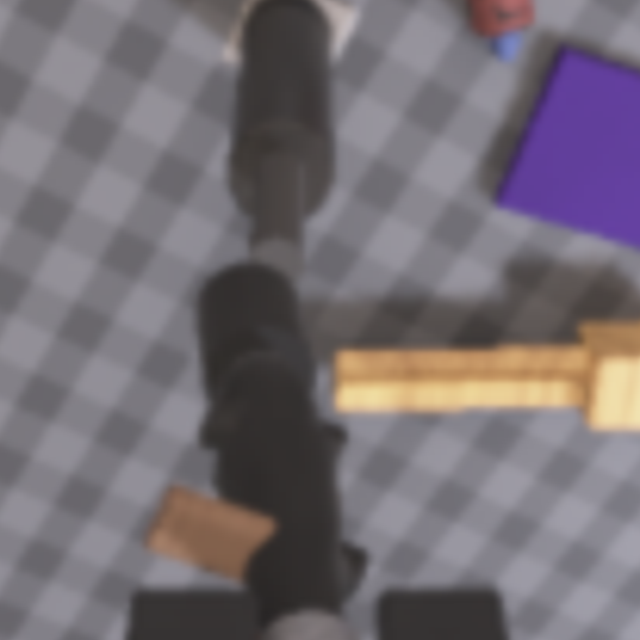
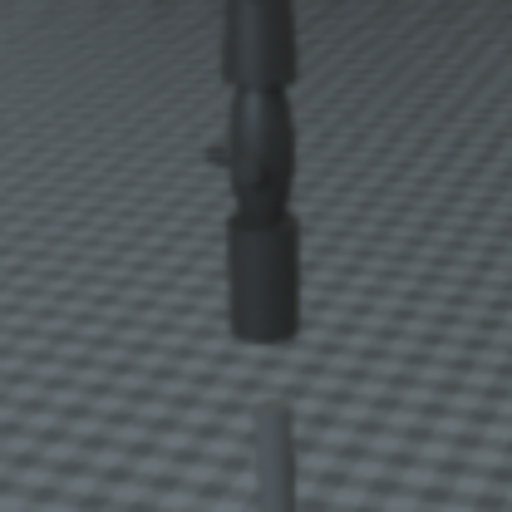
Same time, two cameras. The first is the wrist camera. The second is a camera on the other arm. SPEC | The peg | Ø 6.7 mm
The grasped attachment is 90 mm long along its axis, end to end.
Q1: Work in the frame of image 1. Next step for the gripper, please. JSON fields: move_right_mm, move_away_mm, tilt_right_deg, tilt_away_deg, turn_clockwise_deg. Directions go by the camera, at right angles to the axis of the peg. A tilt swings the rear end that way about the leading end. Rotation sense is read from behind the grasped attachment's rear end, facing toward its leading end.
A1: {"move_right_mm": 2.9, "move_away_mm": -0.8, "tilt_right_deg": -6, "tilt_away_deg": 1, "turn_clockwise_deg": 0}
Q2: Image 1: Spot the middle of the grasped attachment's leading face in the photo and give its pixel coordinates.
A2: x=248, y=310
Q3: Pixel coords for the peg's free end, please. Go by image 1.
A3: x=276, y=265
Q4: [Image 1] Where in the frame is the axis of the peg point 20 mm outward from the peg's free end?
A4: x=272, y=334
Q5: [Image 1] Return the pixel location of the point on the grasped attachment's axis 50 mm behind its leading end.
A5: x=285, y=526
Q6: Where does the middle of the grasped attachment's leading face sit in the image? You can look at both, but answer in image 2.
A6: x=264, y=330
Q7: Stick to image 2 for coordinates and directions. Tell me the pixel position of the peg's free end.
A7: x=273, y=405
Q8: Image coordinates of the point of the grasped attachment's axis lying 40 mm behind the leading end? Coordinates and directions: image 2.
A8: x=260, y=75
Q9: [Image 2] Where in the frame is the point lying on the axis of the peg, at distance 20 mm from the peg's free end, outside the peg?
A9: x=268, y=288
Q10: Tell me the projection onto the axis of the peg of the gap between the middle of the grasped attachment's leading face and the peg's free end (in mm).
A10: 12.1 mm
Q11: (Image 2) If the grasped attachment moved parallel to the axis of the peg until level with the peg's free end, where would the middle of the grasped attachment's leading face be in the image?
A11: x=267, y=400
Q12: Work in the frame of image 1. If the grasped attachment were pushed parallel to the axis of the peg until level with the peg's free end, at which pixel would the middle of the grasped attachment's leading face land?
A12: x=251, y=269
